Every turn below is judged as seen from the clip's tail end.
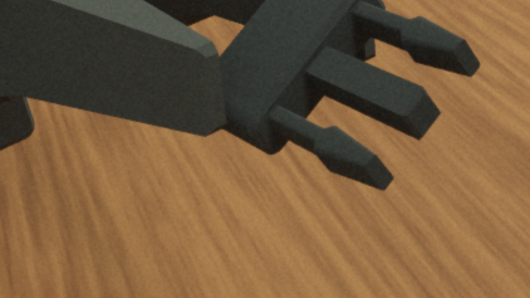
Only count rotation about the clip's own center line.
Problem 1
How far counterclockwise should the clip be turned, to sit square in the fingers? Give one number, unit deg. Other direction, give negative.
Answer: 31.3

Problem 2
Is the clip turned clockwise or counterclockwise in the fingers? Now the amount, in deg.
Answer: clockwise, 31.3 degrees
